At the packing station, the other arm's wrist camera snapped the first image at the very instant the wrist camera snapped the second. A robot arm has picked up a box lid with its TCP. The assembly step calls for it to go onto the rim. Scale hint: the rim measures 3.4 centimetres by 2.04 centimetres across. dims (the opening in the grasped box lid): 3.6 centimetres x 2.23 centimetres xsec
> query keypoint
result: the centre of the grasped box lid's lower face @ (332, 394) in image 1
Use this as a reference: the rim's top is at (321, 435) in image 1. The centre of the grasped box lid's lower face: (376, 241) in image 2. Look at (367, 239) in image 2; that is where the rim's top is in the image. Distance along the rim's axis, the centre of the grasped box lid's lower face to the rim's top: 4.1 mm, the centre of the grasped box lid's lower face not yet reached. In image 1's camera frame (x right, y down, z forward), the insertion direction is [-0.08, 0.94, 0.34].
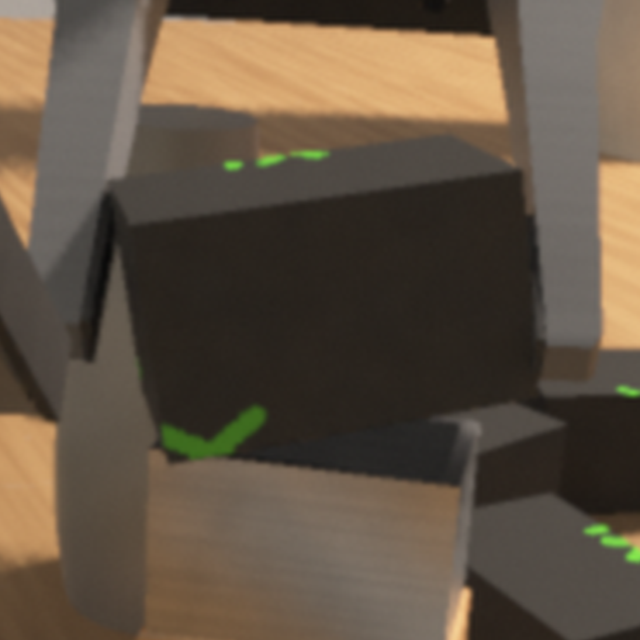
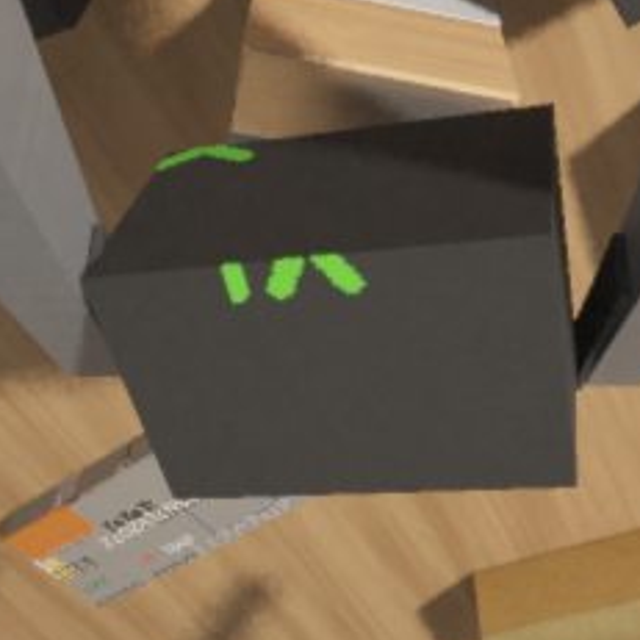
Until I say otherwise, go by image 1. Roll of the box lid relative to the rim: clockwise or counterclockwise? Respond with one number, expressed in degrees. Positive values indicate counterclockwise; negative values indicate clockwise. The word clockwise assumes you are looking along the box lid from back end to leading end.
+23.5
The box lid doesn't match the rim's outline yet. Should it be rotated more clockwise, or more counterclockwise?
It should be rotated more clockwise.
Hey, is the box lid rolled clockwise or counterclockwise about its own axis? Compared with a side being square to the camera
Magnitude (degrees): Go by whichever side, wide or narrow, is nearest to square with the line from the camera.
Counterclockwise, 10.3°
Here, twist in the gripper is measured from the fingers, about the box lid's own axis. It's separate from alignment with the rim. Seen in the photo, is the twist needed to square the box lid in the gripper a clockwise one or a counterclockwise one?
It's a clockwise twist.
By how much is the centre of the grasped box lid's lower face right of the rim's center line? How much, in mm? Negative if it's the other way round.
+1
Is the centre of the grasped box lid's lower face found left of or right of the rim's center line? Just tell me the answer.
Right
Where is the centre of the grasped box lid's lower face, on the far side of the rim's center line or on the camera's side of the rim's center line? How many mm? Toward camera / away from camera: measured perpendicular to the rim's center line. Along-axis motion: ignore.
Far side, 2 mm
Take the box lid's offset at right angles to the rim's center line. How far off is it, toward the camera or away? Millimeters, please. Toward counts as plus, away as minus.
-2 mm
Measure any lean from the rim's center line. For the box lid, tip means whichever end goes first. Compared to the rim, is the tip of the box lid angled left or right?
Right.
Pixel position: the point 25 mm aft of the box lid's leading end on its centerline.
(306, 178)
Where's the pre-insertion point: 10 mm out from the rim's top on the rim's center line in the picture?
(326, 351)
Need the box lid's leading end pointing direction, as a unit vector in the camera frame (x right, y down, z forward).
[0.08, 0.94, 0.33]
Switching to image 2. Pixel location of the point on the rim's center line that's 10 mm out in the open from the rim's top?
(368, 289)
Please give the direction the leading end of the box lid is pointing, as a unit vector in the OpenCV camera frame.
[0.17, -0.60, 0.78]
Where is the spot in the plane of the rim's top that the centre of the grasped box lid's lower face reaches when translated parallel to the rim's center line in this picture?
(376, 222)
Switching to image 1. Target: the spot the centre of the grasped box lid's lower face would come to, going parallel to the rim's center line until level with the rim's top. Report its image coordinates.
(329, 428)
